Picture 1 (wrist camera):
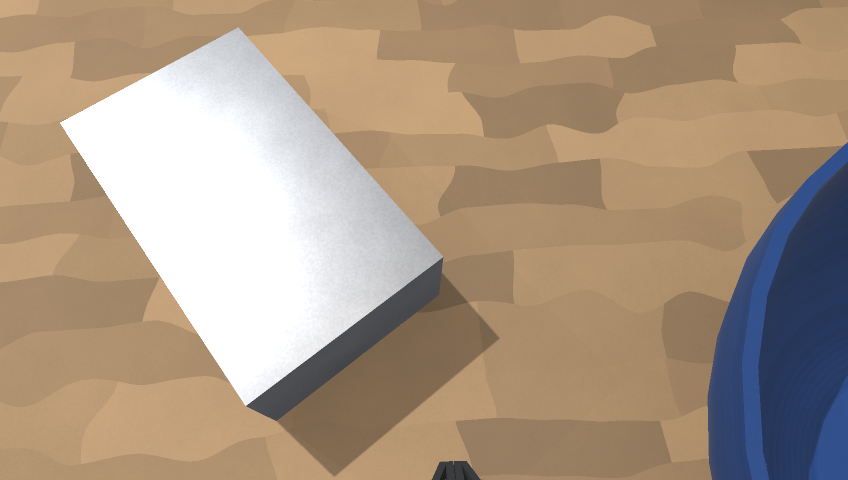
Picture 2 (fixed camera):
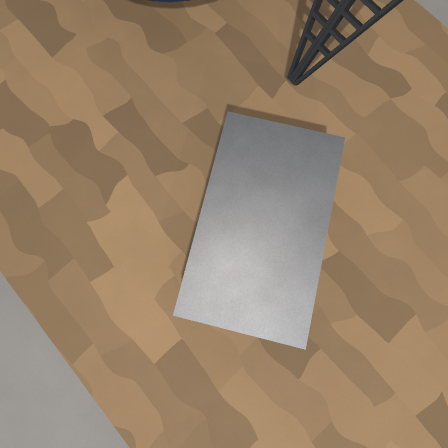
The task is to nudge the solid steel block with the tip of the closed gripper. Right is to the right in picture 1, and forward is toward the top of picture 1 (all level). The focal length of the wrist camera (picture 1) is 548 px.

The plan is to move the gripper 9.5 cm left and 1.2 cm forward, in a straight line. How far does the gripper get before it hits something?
All the way
